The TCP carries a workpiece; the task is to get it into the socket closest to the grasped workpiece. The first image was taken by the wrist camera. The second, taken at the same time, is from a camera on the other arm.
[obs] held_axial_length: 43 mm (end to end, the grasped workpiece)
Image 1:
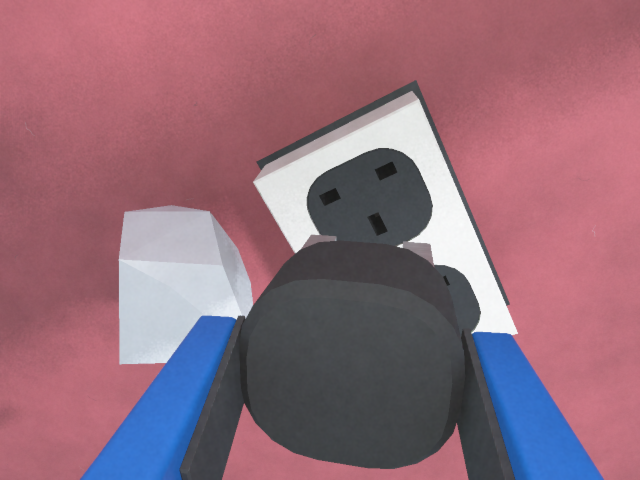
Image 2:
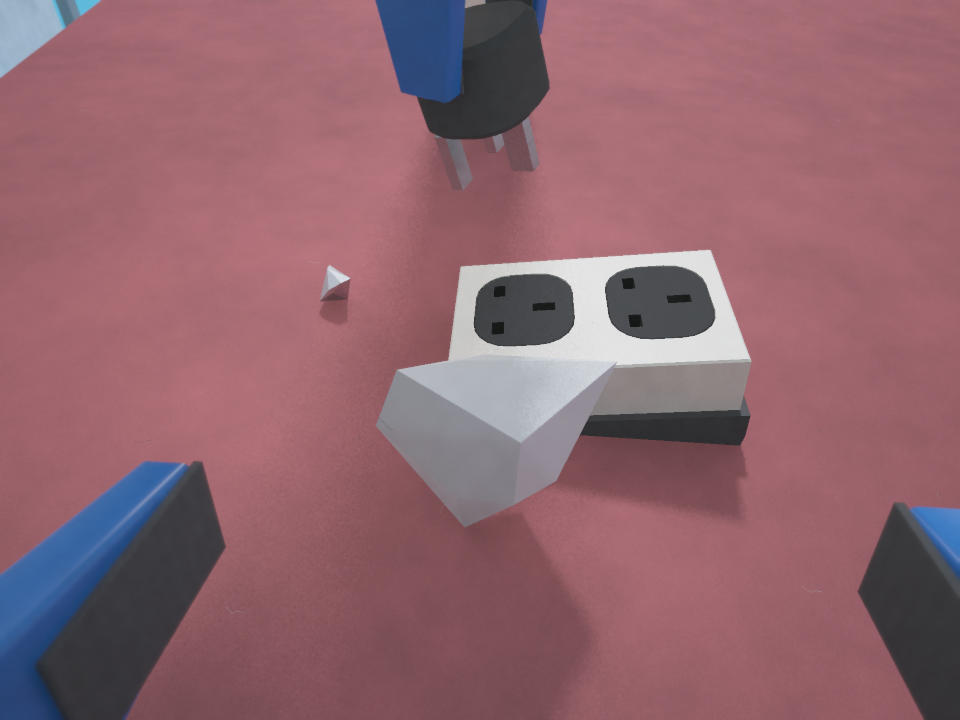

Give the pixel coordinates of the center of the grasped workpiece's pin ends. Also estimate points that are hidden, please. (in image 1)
[367, 282]
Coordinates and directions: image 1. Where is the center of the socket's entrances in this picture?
[368, 206]
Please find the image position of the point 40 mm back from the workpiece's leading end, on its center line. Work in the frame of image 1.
[346, 376]
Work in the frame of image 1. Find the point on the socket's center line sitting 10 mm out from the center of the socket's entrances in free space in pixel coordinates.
[369, 217]
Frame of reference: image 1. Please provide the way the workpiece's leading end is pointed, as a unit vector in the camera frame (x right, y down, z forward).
[0.19, -0.28, 0.94]
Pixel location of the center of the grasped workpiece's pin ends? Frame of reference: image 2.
[505, 167]
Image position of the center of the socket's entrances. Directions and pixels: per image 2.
[523, 307]
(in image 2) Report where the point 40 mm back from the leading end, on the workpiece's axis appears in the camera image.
[469, 37]
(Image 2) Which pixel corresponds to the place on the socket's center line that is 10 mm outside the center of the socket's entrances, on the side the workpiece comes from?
[521, 286]
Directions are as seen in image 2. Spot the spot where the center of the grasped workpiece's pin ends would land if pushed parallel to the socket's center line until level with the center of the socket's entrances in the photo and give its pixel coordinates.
[519, 308]
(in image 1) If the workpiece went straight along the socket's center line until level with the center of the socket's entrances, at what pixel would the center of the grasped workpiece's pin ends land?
[366, 203]
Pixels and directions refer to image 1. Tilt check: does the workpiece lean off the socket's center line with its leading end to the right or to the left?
Right
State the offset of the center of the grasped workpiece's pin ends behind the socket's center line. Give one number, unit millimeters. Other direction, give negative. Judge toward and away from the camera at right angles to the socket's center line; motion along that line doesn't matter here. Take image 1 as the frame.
-1.5
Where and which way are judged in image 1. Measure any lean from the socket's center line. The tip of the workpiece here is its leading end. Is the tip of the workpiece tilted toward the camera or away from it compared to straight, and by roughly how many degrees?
Away from the camera, 8°
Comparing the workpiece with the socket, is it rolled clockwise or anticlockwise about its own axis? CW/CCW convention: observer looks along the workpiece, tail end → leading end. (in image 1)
Clockwise
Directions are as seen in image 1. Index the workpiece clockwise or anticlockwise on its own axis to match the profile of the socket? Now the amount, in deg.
Anticlockwise, 28°
